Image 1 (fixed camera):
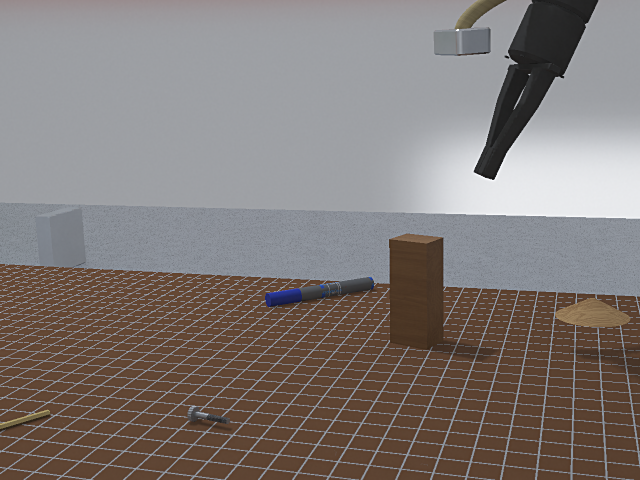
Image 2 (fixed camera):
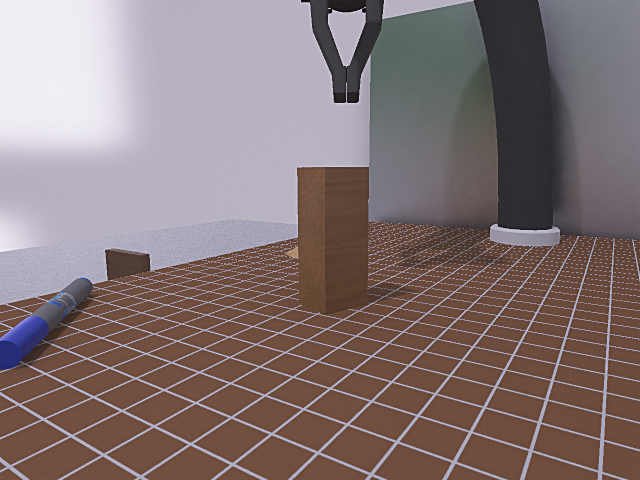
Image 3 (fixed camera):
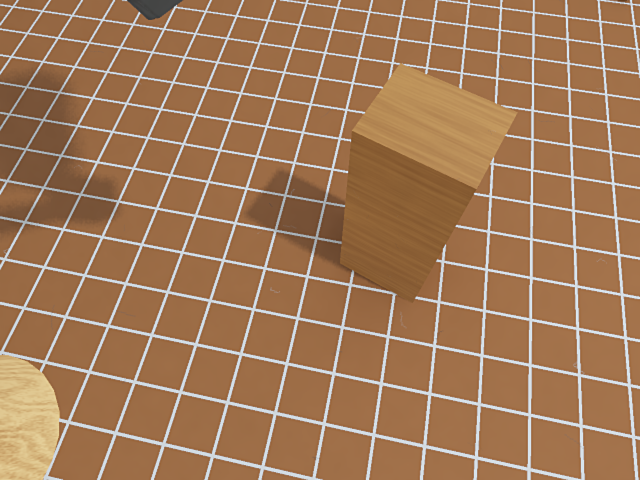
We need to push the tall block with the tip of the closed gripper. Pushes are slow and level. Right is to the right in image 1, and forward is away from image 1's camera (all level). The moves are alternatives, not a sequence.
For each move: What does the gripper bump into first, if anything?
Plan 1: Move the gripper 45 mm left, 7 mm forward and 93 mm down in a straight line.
The tall block
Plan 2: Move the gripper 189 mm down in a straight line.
The table
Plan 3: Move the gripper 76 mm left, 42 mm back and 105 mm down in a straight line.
The tall block
